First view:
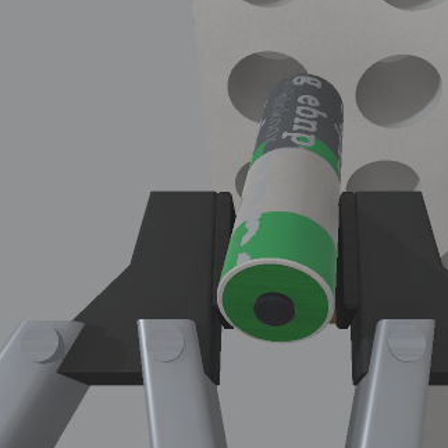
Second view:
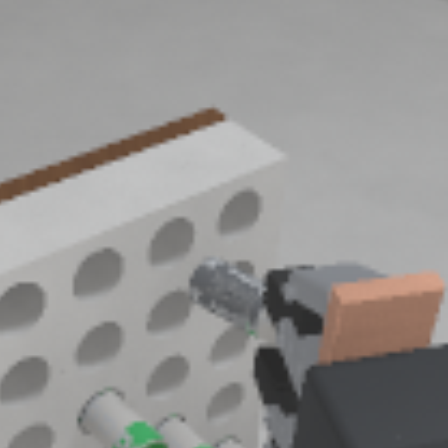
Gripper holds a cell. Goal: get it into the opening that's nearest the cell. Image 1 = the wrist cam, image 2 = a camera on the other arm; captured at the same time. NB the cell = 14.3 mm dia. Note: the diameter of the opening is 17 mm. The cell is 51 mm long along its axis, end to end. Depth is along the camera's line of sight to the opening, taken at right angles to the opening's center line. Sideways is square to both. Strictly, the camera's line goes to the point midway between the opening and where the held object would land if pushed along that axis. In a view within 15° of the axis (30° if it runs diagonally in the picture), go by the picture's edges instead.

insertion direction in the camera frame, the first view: [0.04, -0.74, 0.67]
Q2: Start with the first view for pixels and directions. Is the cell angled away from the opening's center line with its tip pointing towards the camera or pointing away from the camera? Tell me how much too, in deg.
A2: 8° away
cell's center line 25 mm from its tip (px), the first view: x=292, y=187
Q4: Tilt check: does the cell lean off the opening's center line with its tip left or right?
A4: right
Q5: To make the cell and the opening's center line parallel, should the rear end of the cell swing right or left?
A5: right
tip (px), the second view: x=204, y=279
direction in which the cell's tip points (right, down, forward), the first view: [0.09, -0.64, 0.76]
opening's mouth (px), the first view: x=269, y=90
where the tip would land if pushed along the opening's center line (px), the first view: x=305, y=75
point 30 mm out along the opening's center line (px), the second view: x=239, y=297
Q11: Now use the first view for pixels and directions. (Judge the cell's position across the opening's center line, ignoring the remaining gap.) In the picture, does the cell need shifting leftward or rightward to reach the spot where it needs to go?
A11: It needs shifting leftward.
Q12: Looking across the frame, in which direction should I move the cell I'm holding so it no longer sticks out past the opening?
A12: To the left.
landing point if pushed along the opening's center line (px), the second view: x=180, y=260
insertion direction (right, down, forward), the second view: [-0.63, -0.52, 0.58]
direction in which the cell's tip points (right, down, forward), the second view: [-0.73, -0.42, 0.53]
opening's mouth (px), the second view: x=171, y=244
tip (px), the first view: x=304, y=110
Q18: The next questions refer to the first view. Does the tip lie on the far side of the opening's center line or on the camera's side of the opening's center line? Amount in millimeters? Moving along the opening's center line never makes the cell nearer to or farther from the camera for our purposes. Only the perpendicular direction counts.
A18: 4 mm to the camera's side
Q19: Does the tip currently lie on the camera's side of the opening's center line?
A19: yes
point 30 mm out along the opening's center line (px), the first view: x=259, y=194
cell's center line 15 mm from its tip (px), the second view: x=244, y=300
